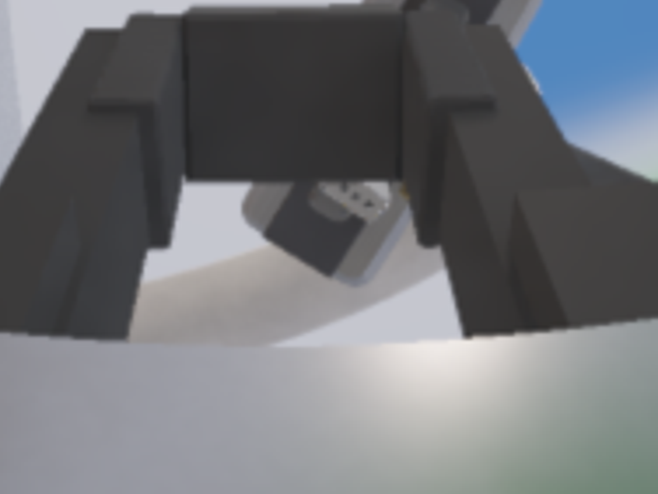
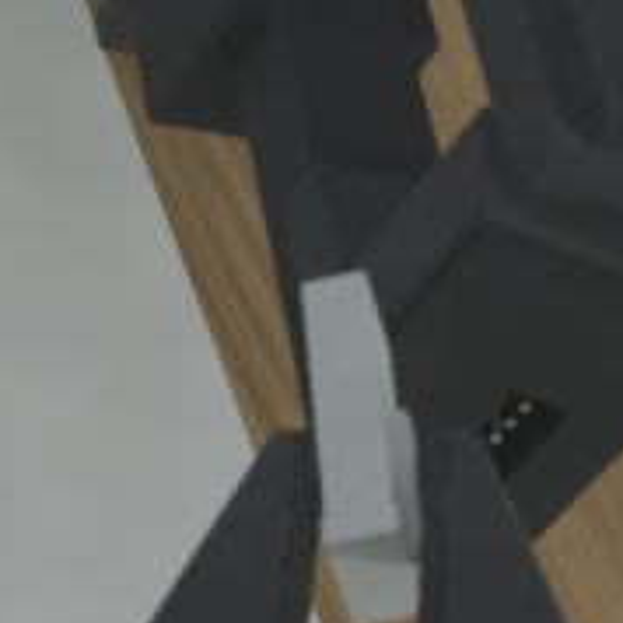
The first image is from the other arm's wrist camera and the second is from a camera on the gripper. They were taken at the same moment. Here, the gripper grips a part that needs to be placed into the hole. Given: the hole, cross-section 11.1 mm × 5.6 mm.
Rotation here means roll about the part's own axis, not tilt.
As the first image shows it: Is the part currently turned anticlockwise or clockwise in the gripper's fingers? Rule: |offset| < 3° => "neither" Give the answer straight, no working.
clockwise

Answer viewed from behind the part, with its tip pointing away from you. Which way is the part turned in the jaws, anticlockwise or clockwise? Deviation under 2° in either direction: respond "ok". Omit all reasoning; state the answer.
anticlockwise
